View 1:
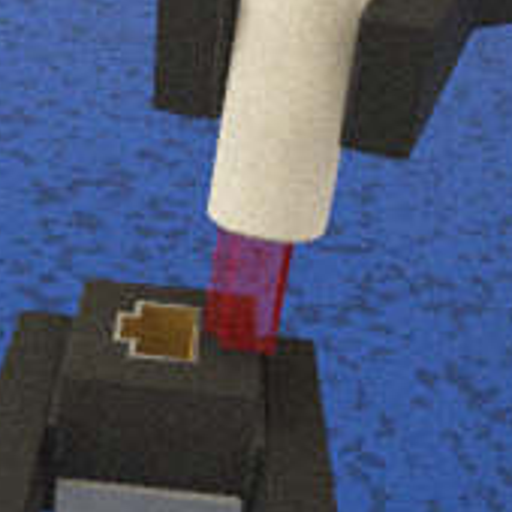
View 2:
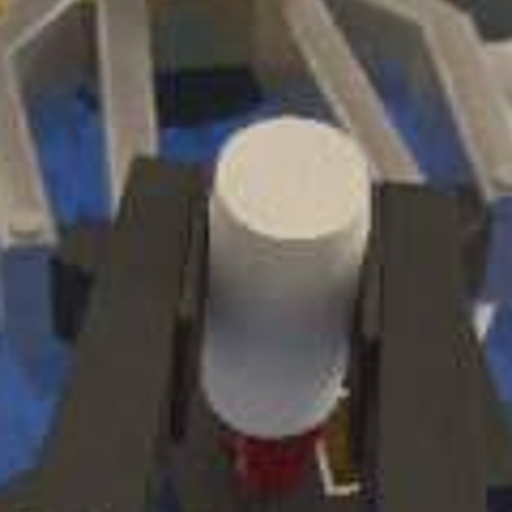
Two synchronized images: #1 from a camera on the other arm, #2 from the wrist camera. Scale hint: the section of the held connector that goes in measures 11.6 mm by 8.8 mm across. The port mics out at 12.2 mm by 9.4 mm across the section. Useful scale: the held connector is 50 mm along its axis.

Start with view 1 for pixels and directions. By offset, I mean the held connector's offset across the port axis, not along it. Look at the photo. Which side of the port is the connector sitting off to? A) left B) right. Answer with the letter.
B

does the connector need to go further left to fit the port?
yes

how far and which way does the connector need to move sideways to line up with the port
10.3 mm left

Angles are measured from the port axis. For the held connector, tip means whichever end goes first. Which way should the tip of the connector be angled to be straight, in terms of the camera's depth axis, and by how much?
Away from the camera, 8°

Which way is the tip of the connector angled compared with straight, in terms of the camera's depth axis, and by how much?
Toward the camera, 8°

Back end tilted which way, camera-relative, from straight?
Away from the camera.

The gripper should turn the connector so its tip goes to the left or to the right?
So the tip goes to the right.
